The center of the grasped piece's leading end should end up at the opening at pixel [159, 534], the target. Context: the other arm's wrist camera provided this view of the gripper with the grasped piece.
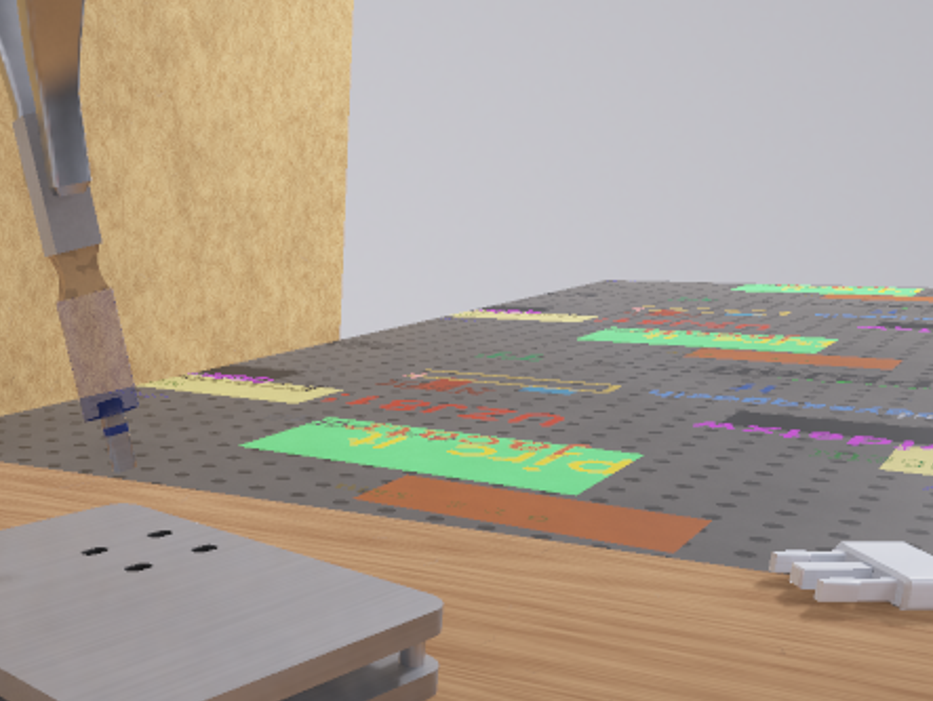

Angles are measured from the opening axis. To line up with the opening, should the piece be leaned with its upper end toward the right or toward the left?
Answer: Its upper end should be leaned toward the right.
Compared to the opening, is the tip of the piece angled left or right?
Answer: Right.
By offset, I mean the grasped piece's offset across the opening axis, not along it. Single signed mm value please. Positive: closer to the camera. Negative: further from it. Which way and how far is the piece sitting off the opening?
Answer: 8.7
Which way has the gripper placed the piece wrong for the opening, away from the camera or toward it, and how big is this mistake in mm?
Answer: Toward the camera, 8.7 mm.
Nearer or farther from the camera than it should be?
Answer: nearer
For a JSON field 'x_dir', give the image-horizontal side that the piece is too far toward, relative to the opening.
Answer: left
